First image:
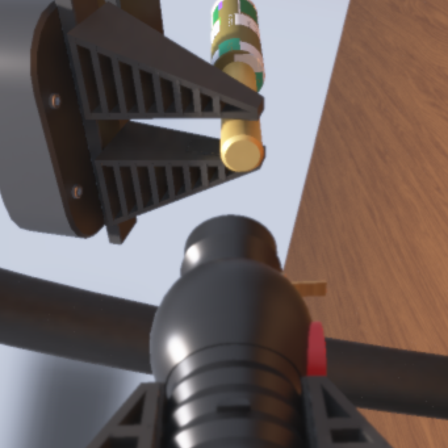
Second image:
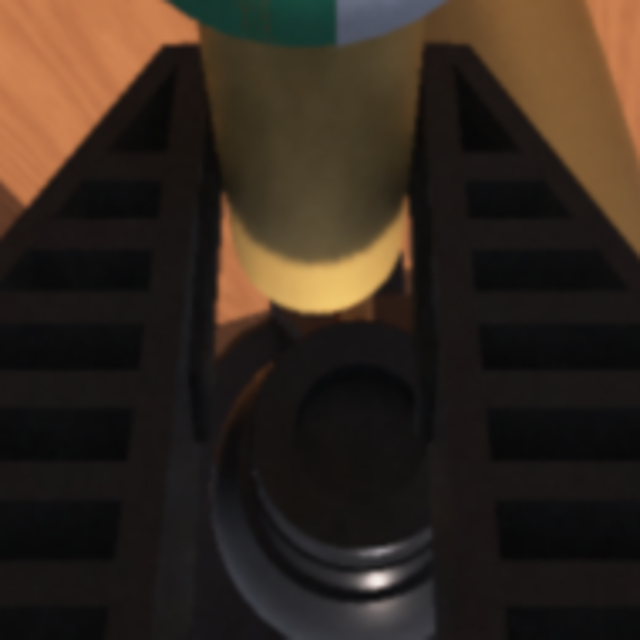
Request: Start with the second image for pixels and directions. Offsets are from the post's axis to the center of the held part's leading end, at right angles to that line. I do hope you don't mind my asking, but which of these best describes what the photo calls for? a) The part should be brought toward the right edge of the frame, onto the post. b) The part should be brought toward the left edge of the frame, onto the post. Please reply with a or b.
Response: b
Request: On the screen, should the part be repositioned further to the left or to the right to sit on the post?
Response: It should be repositioned further to the left.
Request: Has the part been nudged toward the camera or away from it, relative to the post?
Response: Toward it
